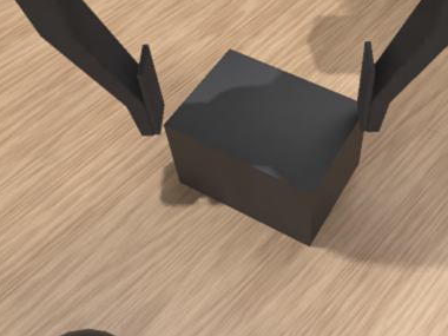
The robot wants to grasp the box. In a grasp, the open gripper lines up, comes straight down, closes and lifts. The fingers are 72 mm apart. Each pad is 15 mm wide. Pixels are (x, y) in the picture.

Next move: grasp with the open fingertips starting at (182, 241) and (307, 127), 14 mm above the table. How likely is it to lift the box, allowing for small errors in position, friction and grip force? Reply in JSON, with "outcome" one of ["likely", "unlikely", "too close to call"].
{"outcome": "unlikely"}
